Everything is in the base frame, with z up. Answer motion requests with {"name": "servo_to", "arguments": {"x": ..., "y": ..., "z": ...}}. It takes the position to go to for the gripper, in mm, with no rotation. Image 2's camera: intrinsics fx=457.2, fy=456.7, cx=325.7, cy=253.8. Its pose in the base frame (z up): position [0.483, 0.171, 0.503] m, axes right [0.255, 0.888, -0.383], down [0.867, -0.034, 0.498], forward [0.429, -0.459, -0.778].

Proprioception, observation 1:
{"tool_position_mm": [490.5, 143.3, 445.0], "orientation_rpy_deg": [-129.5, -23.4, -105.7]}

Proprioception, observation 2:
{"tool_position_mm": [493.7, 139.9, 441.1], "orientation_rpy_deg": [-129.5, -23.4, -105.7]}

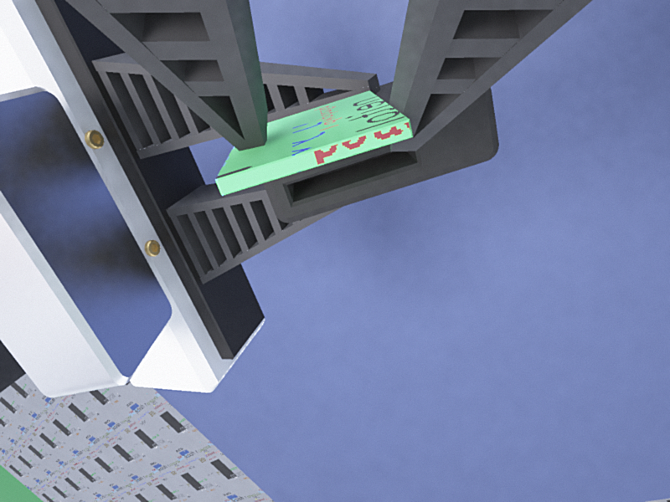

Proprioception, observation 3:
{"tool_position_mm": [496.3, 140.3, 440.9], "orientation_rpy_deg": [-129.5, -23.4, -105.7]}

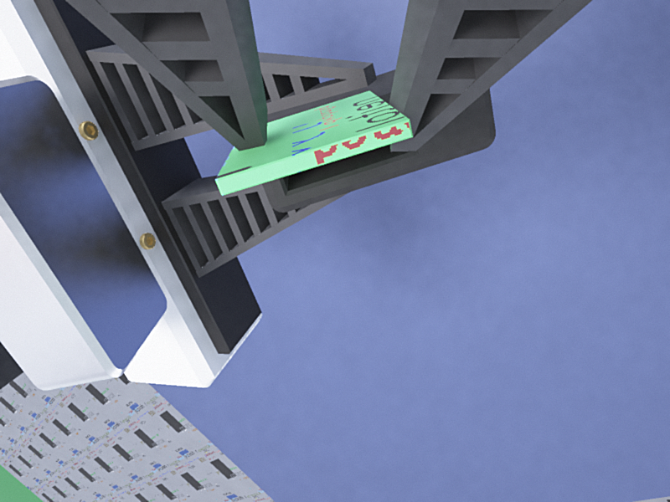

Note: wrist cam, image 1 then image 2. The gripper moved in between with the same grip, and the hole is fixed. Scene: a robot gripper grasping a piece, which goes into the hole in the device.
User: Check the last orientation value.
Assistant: [-129.5, -23.4, -105.7]

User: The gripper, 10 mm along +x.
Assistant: {"name": "servo_to", "arguments": {"x": 506.3, "y": 140.3, "z": 440.9}}
